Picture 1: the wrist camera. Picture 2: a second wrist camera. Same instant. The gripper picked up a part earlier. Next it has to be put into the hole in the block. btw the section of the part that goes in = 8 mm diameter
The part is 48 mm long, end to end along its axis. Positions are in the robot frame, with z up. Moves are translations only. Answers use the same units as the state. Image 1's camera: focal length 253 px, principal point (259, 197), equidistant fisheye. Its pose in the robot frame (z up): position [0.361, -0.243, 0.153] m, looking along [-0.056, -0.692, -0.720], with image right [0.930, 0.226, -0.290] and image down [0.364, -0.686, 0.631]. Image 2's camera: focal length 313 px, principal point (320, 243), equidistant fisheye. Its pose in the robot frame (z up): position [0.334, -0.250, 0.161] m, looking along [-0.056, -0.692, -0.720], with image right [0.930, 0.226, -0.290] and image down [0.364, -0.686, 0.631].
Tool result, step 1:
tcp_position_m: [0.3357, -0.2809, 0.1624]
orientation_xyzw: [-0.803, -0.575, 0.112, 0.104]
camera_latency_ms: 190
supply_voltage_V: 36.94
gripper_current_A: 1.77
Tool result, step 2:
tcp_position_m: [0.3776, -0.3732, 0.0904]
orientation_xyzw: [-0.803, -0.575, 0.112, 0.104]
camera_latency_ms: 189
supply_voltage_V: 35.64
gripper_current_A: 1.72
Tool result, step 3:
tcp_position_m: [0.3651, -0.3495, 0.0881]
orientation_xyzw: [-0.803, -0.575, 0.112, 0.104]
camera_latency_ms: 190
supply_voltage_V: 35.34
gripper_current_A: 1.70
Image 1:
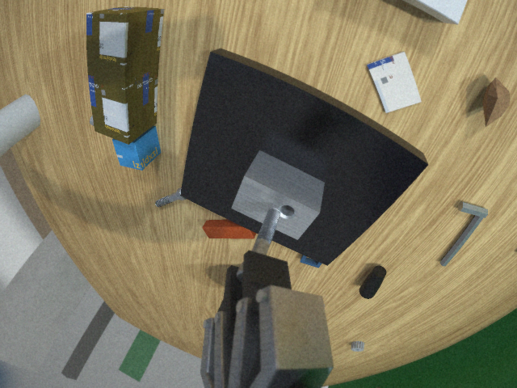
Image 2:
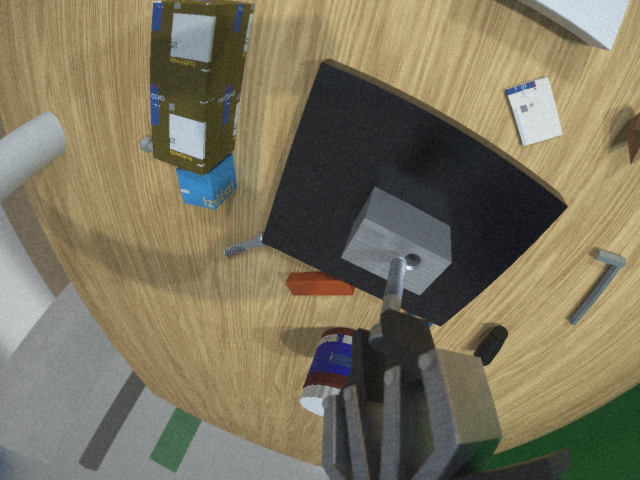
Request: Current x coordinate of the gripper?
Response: 0.3651
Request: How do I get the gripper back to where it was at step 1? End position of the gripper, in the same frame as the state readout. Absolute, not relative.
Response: [0.3357, -0.2809, 0.1624]
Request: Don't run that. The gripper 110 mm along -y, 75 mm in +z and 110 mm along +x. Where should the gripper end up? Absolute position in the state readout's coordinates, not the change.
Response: [0.4751, -0.4595, 0.1631]
